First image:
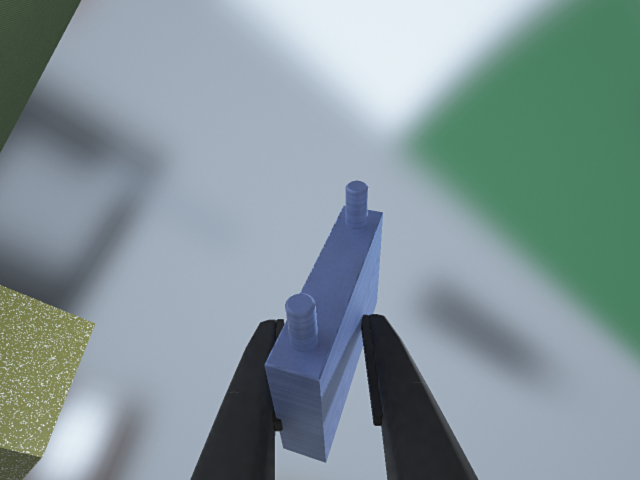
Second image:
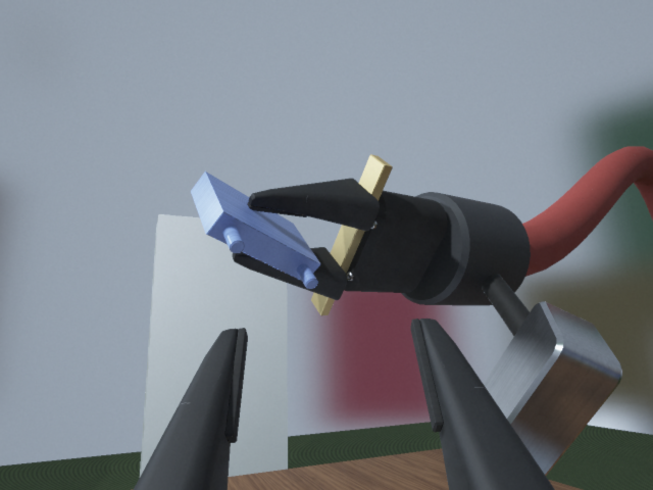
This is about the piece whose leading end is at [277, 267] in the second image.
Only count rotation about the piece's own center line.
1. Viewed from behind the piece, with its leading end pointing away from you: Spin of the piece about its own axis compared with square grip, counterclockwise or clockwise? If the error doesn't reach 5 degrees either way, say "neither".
counterclockwise

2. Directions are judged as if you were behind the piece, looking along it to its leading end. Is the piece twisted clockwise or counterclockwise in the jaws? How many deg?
21 degrees counterclockwise

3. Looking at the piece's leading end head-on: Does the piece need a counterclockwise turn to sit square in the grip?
yes
